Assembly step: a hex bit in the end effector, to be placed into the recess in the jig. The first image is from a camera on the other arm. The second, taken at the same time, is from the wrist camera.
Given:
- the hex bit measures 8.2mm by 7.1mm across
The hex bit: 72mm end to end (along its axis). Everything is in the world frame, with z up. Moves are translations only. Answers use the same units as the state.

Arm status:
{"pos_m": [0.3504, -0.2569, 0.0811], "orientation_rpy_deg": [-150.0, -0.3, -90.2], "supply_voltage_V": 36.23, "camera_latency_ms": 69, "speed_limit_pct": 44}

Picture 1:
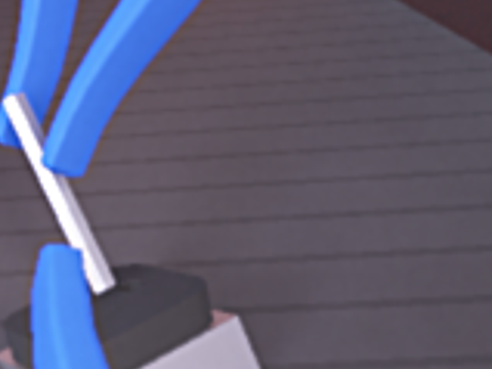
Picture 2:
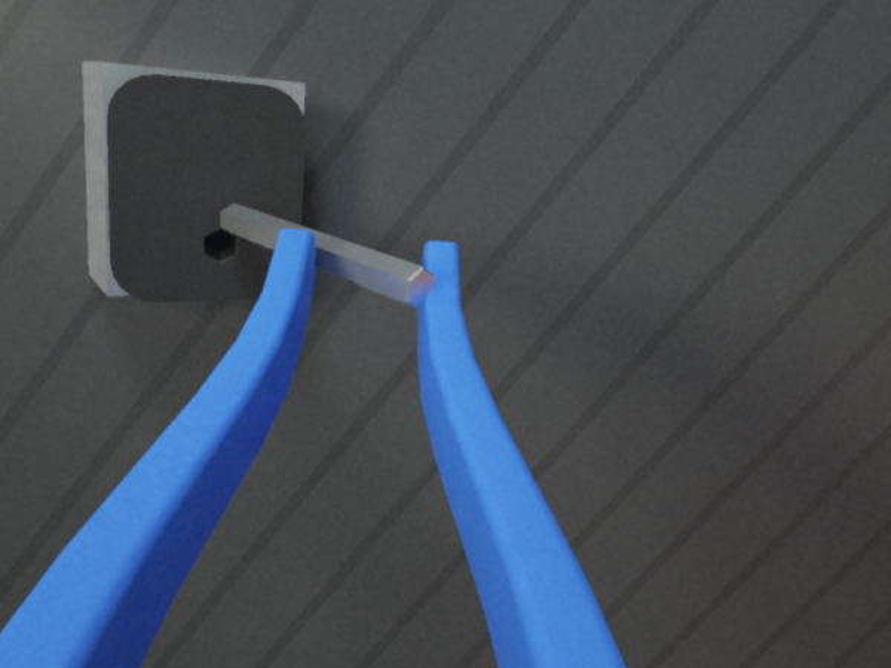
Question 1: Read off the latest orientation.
[-150.0, -0.3, -90.2]
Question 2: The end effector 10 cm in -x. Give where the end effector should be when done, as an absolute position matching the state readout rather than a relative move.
[0.2504, -0.2569, 0.0811]
